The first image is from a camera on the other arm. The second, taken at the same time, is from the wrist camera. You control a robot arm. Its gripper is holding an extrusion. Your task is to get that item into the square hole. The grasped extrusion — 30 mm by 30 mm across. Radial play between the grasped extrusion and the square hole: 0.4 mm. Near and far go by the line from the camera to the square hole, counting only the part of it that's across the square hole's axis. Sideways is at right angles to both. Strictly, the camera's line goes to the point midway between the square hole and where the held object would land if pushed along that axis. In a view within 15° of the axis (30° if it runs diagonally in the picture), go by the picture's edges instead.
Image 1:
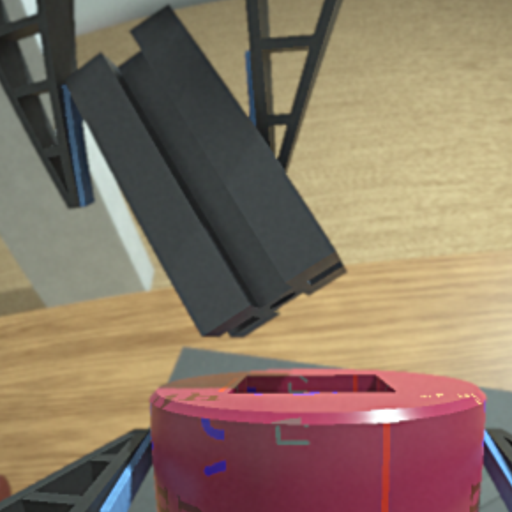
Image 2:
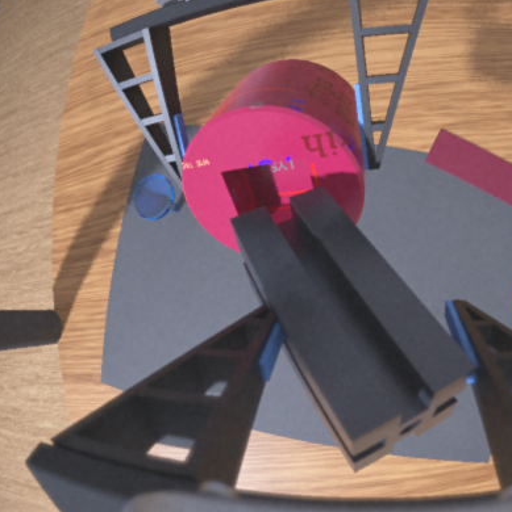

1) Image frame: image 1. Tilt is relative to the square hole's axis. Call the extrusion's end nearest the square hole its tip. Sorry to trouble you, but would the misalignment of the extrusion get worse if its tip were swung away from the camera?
No
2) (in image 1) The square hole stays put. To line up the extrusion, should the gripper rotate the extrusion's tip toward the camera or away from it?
Rotate the tip 8° away from the camera.
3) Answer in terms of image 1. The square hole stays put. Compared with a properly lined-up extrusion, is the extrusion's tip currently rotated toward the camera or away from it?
The tip is rotated 8° toward the camera.
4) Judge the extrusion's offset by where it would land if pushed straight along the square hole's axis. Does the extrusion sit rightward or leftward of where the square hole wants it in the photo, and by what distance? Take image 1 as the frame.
Leftward, 6.0 mm
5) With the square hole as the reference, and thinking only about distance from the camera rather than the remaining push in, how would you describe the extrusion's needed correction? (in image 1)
Closer to the camera
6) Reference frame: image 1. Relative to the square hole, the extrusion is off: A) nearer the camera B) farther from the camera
B
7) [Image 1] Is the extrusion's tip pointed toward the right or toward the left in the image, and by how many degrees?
Toward the right, 31°
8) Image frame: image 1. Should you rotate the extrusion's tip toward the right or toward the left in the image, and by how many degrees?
Toward the left, 31°
